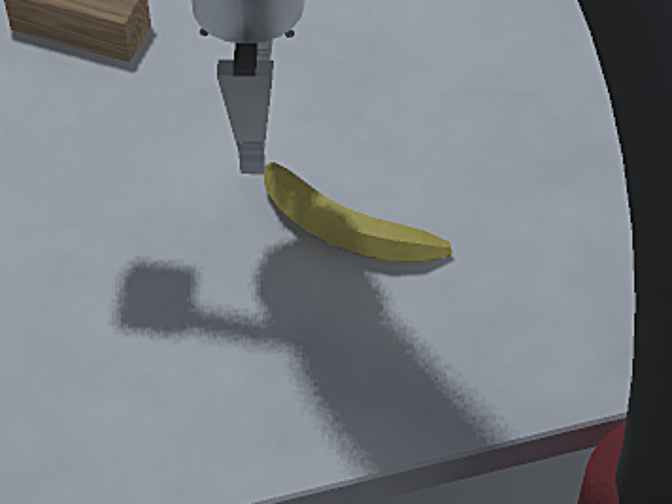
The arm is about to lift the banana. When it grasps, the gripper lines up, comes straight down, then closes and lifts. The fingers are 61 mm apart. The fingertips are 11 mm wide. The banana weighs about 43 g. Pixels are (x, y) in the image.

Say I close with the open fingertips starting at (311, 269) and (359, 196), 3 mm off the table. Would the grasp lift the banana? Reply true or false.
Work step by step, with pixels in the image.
Way in: clear.
The fingers overlap it by 20 mm from their tips.
Width at the pads: 27 mm
Once gripped, the pads press on it head-on.
Weight: about 43 g
Center of mass: (343, 221), 5 mm horizontally from the middle of where it's gripped
The pads can hold that.
Answer: true
